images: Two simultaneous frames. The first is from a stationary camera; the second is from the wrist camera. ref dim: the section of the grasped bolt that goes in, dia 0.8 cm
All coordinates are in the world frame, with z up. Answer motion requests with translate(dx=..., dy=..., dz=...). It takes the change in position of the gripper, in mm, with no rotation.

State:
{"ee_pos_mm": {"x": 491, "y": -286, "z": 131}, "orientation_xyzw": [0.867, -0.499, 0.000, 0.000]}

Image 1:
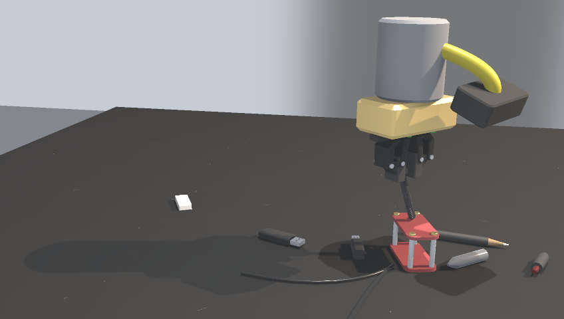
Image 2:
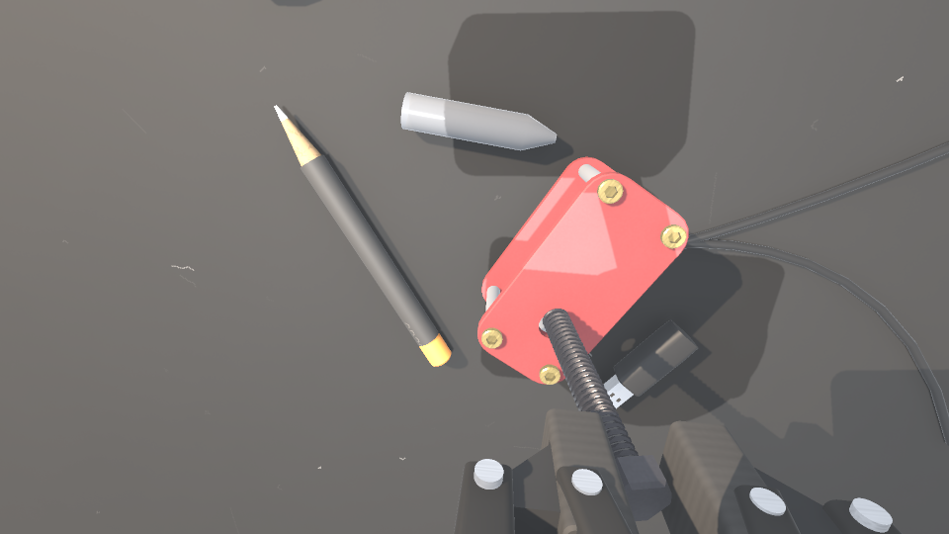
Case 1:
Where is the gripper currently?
{"x": 491, "y": -286, "z": 131}
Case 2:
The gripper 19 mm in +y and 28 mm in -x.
translate(dx=-28, dy=19, dz=0)
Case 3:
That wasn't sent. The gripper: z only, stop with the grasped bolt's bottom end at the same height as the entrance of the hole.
translate(dx=0, dy=0, dz=-3)
